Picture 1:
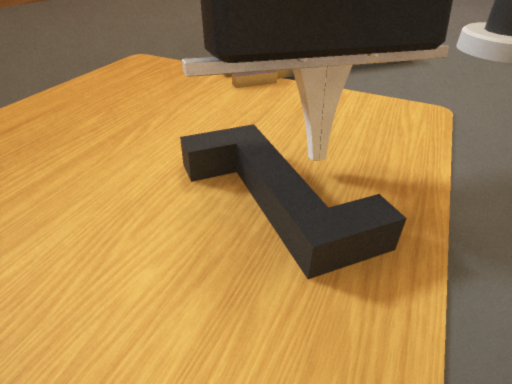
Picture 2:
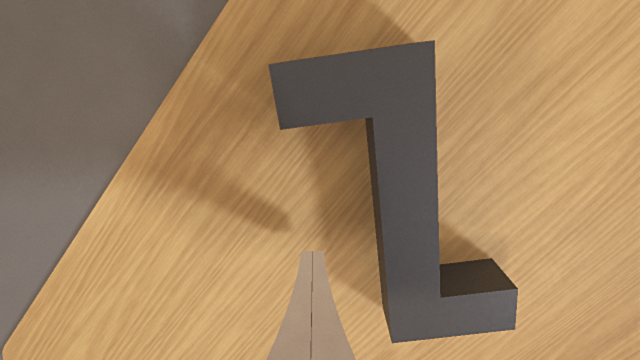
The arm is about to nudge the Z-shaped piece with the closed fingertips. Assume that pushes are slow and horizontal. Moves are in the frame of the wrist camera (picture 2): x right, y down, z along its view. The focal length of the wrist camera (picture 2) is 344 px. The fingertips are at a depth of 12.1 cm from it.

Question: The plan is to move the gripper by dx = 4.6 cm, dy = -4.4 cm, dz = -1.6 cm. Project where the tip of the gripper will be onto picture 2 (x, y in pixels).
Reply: (461, 124)

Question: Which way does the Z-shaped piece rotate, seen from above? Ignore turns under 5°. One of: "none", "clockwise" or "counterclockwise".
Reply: clockwise

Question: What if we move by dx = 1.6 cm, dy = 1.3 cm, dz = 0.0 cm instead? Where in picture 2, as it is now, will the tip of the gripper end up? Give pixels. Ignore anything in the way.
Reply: (357, 292)
